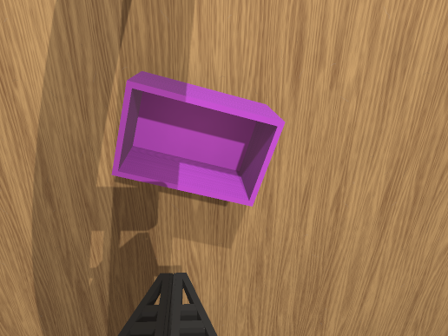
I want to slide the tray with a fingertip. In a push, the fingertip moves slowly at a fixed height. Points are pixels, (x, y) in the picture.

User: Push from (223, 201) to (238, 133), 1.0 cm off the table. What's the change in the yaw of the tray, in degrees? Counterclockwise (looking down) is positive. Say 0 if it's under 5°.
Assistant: 31
